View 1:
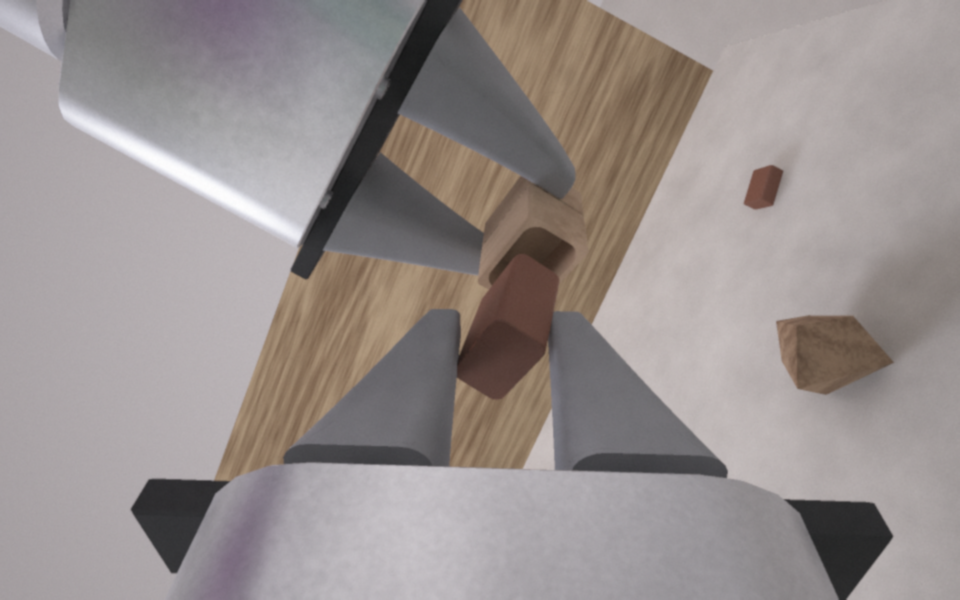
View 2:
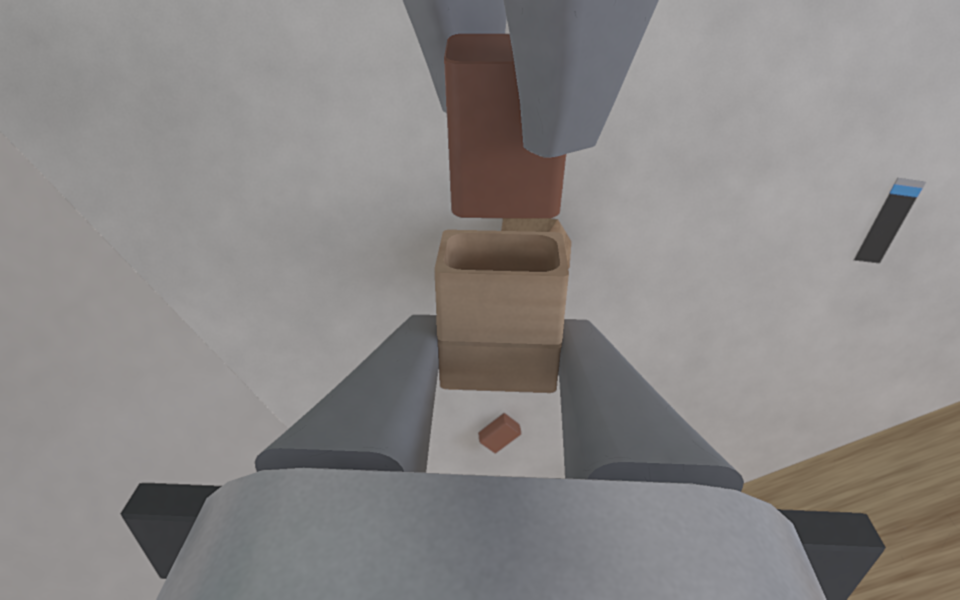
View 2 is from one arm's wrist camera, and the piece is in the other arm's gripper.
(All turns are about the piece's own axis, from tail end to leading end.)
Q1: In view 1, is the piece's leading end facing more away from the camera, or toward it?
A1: away
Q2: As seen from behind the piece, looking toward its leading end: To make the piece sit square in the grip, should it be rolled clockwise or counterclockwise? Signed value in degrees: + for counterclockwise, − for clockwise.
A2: 32
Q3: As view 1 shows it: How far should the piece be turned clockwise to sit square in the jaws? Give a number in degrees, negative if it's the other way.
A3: -32
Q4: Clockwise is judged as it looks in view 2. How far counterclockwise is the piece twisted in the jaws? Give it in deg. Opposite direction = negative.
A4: -32
